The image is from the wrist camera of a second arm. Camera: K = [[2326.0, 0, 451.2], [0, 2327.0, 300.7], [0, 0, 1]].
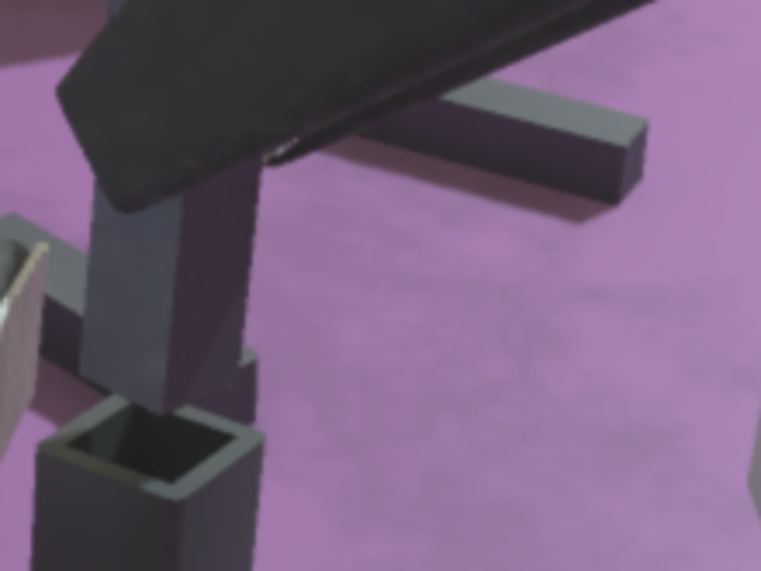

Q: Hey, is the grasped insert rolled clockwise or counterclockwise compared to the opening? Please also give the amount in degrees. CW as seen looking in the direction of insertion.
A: 10.4° clockwise

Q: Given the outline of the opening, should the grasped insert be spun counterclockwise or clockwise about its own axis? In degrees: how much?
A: 10.4° counterclockwise
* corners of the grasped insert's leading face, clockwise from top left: (78, 377), (156, 347), (238, 387), (161, 419)
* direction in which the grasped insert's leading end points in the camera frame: [-0.14, 0.90, 0.41]
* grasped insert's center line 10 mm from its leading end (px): (169, 274)
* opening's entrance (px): (152, 440)
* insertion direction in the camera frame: [-0.12, 0.90, 0.42]
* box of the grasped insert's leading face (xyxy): [78, 347, 238, 419]
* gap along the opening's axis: 6 mm
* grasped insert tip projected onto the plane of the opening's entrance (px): (153, 446)
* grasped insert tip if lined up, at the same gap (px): (157, 377)
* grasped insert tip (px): (158, 382)
